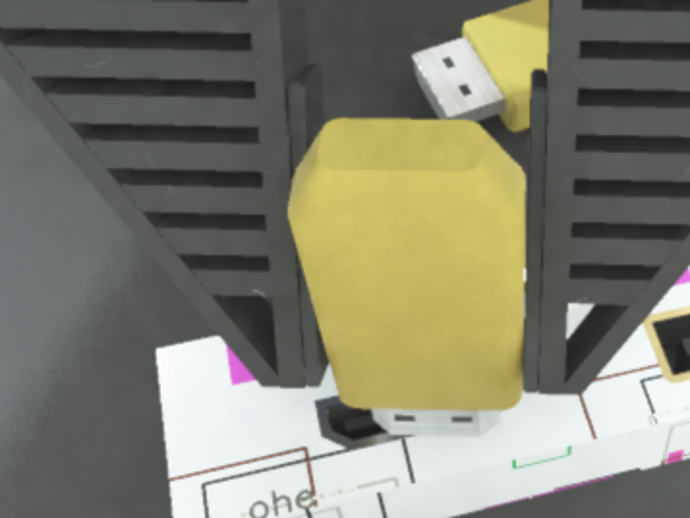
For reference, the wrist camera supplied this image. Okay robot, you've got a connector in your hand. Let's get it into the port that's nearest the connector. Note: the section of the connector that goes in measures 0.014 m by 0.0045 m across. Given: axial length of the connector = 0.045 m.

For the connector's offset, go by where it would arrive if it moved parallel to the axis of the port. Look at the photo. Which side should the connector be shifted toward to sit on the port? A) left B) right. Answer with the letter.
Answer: A
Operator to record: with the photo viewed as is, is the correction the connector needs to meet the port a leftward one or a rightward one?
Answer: Leftward
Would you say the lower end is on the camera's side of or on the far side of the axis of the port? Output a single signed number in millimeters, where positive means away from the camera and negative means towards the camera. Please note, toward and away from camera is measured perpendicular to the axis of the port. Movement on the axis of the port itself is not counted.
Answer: -2.5
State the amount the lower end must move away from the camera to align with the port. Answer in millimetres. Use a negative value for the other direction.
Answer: 2.5
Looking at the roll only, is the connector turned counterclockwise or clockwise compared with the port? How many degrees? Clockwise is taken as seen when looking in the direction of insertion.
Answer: 16 degrees clockwise
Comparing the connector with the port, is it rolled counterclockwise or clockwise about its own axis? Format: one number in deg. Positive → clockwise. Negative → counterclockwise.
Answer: 16
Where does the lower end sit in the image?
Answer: (437, 418)
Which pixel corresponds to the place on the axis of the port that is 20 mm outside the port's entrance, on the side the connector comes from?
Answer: (373, 314)
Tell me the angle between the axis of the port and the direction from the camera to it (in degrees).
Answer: 29
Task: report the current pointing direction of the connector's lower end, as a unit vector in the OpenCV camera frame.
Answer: [0.01, 0.55, 0.84]
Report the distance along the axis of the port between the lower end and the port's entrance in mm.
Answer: 1.1 mm
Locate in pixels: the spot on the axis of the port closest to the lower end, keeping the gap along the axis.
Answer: (392, 406)
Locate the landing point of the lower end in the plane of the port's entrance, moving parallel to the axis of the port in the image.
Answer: (437, 423)
